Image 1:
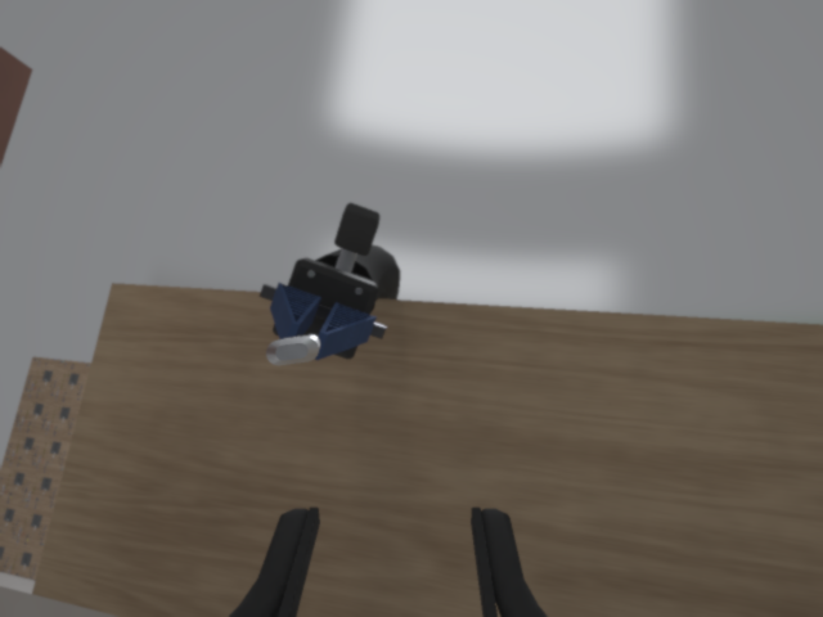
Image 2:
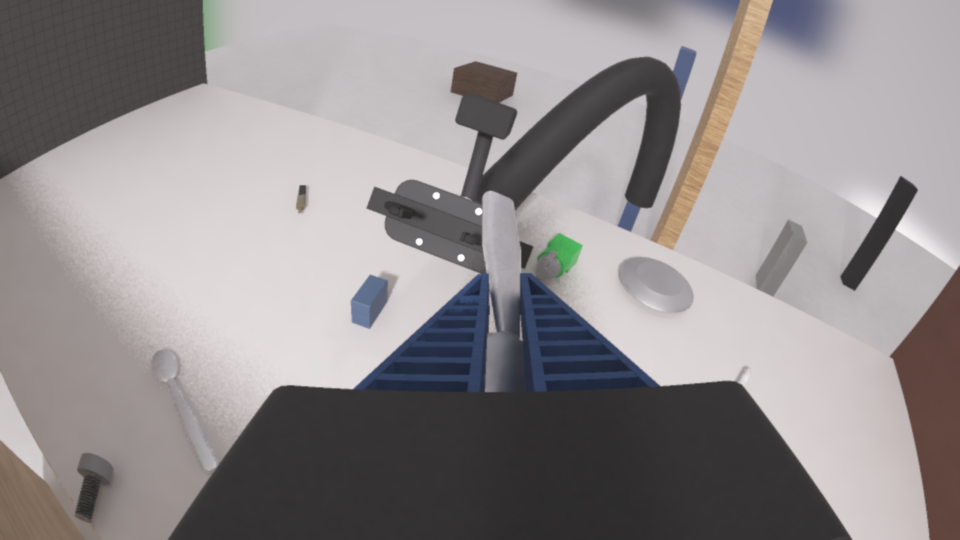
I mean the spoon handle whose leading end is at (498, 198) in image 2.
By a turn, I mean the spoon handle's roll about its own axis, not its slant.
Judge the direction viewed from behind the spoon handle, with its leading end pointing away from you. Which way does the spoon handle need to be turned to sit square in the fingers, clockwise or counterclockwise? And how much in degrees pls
Counterclockwise, 26°

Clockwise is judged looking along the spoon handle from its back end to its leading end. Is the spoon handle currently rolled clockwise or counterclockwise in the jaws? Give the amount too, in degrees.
Clockwise, 26°

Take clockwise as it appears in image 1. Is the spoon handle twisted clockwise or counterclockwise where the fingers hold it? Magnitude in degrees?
Counterclockwise, 26°
